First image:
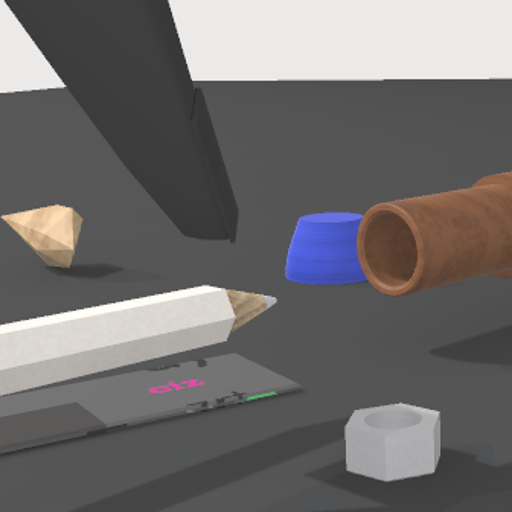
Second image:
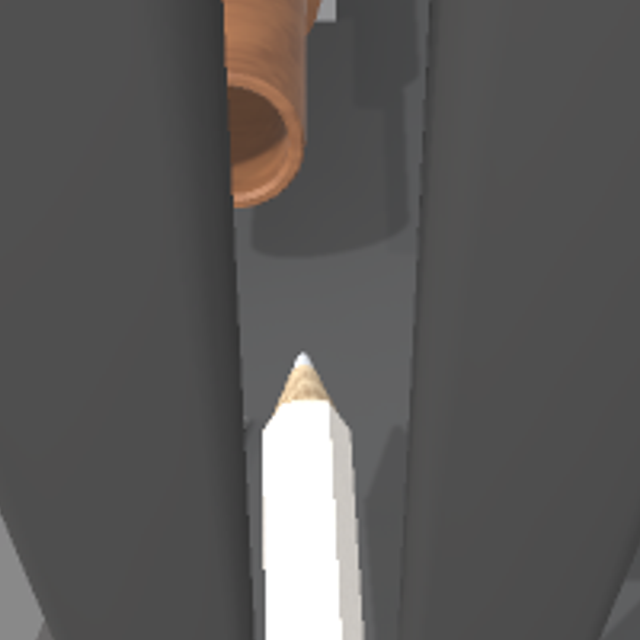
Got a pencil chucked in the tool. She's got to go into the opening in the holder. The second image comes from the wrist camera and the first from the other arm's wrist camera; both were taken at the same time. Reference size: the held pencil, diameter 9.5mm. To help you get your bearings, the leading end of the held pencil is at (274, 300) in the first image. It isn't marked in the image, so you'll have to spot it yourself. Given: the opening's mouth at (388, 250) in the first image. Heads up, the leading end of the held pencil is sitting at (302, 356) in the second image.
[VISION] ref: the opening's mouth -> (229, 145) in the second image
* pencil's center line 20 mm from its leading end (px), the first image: (174, 322)
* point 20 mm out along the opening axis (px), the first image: (308, 267)
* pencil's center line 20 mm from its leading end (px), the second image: (308, 484)
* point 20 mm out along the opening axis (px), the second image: (223, 252)
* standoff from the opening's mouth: 35 mm
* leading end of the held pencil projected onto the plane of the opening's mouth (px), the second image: (305, 159)
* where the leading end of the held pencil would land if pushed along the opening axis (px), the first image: (422, 265)

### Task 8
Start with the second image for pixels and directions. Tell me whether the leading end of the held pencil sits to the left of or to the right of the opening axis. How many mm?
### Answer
right, 9 mm

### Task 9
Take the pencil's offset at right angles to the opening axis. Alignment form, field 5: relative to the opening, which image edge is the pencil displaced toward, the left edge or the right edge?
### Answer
Right edge

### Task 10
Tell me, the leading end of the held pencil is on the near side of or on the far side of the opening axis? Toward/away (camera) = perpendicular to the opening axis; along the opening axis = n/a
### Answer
far side

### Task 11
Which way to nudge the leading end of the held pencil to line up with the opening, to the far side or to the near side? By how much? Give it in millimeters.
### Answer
near side, 1 mm

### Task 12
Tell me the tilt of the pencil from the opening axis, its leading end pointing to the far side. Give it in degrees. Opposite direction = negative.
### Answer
+1

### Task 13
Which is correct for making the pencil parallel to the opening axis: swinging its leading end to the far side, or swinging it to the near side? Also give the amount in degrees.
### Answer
near side, 1°

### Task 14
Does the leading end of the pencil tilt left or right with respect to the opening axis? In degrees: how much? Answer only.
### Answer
left, 2°

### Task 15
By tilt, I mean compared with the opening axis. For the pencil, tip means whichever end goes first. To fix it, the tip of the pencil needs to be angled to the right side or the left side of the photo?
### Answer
It needs to be angled to the right side.

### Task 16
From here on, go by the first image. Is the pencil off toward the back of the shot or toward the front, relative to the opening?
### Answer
Toward the front

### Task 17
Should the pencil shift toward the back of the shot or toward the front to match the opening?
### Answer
Toward the back

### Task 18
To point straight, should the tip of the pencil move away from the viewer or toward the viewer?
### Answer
toward

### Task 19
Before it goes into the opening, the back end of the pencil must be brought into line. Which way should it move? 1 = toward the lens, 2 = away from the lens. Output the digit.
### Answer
2
